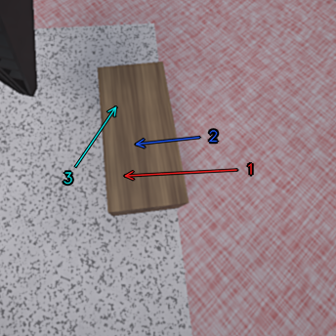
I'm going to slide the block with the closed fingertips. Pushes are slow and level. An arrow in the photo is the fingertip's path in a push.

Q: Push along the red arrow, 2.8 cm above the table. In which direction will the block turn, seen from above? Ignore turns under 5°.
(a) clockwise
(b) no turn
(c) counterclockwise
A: a

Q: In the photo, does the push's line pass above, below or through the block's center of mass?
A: Below it

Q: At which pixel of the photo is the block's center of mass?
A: [137, 138]

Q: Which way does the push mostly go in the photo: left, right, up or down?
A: left

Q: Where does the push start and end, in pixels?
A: From [236, 169] to [125, 175]
